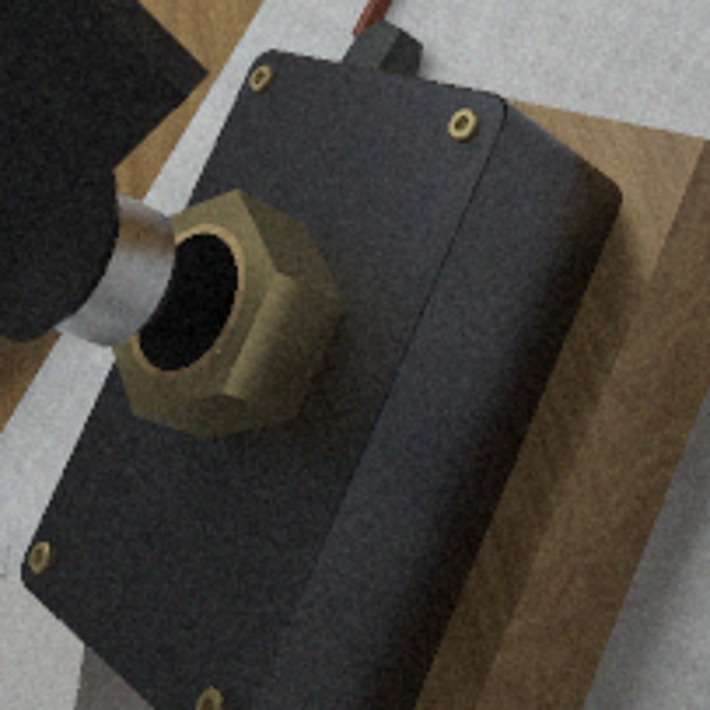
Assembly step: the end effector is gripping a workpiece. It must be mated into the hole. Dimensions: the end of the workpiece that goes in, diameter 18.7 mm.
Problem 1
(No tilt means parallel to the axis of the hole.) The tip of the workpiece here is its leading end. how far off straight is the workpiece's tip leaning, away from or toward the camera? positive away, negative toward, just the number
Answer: -5°
